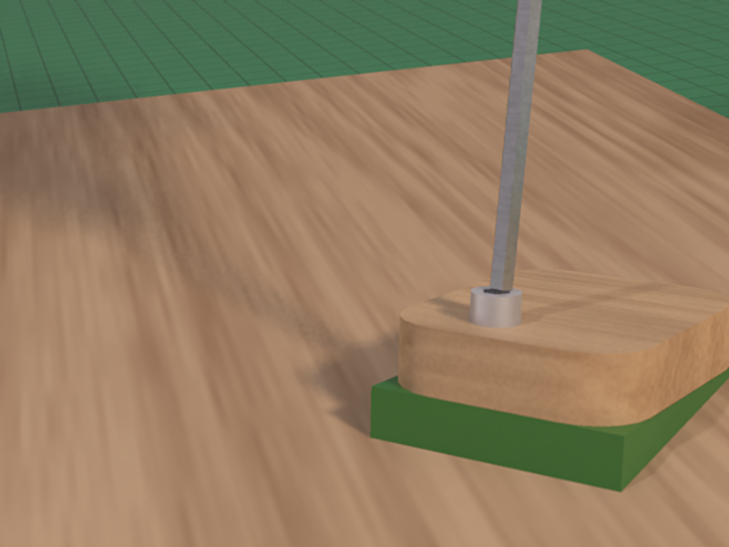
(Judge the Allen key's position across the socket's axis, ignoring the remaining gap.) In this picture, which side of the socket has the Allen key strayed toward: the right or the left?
It has strayed toward the right.

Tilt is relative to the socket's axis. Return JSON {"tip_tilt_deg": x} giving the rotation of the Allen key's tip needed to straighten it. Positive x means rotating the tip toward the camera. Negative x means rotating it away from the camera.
{"tip_tilt_deg": -2.2}

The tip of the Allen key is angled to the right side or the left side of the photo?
It is angled to the left side.

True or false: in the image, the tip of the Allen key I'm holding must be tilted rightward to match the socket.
True
